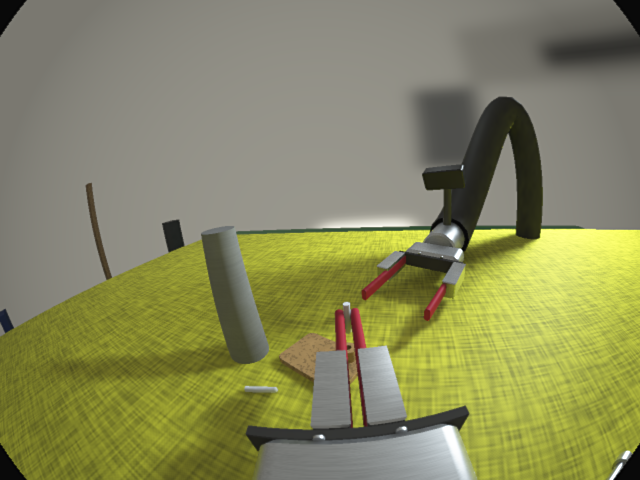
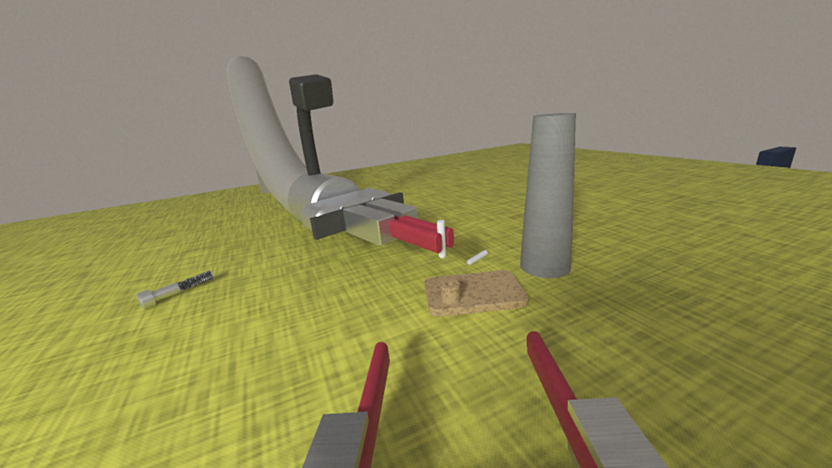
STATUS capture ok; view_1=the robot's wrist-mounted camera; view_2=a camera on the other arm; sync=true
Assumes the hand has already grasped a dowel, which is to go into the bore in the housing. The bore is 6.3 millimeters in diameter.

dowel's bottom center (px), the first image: (348, 333)
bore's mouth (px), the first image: (347, 347)
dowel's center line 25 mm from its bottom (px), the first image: (346, 307)
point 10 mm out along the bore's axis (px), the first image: (347, 338)
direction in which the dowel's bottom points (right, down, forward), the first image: [0.11, 0.96, 0.25]
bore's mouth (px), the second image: (449, 284)
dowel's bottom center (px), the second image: (442, 258)
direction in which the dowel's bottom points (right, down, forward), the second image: [0.07, 0.93, 0.36]
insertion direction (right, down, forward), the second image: [0.08, 0.93, 0.36]
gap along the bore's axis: 20.2 mm
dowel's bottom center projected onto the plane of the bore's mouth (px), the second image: (444, 282)
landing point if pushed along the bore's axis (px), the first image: (349, 351)
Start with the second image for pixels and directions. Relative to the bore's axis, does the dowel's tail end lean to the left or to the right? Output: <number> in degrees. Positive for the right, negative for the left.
0
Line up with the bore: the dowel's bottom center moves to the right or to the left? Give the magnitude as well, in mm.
right, 4.3 mm
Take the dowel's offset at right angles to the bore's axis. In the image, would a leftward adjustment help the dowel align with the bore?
No
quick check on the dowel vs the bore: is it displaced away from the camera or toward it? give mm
away from the camera, 2.7 mm
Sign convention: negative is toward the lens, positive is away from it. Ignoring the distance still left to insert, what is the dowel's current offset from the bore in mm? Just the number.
2.7
